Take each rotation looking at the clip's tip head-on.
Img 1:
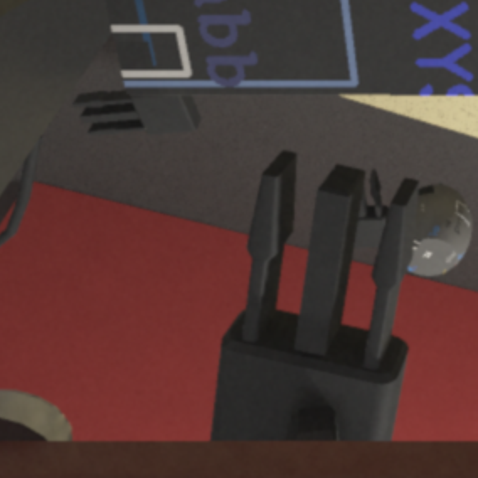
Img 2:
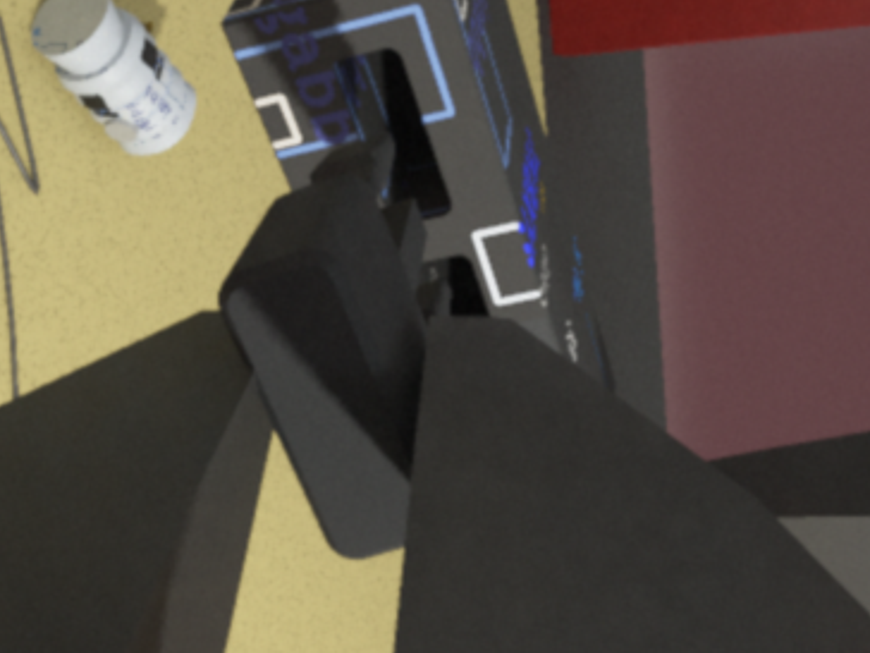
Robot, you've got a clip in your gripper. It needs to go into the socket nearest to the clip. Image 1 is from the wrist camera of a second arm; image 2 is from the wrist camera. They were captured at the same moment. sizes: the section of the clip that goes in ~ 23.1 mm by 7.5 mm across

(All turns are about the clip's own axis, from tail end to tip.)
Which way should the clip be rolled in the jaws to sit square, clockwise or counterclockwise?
Counterclockwise
